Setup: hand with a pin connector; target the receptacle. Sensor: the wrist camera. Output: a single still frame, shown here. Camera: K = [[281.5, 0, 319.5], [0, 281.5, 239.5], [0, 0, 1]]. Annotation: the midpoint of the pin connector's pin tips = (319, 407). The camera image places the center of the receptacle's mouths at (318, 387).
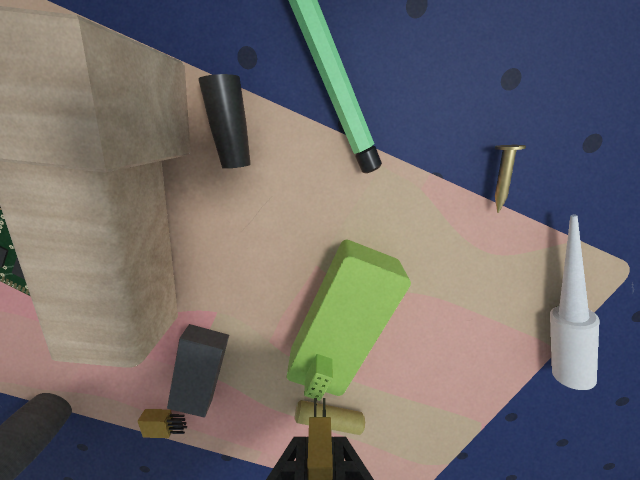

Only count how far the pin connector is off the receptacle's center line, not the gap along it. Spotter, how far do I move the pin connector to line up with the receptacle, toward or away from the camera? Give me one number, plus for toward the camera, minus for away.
-1 mm
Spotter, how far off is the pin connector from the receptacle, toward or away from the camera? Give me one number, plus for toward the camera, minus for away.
+1 mm
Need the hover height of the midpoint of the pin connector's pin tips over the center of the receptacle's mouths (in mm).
11
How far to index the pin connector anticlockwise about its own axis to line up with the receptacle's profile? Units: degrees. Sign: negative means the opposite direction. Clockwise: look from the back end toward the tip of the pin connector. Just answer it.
-22
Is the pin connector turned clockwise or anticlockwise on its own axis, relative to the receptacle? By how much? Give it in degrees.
22 degrees anticlockwise
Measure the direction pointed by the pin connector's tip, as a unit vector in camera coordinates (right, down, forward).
[0.00, -0.39, 0.92]
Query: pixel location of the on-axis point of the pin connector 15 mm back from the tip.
(319, 446)
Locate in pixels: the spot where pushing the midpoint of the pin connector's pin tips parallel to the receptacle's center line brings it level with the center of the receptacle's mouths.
(320, 385)
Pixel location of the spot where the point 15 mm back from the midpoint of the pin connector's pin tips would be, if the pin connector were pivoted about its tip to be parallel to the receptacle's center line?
(318, 446)
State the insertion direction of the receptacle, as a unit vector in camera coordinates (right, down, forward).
[0.02, -0.38, 0.93]
